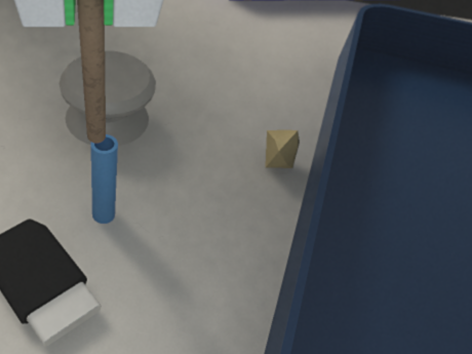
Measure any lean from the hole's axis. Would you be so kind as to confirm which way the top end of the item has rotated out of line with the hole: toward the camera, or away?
Toward

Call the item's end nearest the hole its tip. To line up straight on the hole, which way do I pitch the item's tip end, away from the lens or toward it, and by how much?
Toward the lens, 14°

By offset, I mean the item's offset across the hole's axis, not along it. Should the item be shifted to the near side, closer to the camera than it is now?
No

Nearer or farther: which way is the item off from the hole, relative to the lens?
Nearer

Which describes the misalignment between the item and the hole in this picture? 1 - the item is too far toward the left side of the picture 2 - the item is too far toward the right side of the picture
1

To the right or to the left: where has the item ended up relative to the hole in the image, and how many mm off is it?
To the left, 3 mm
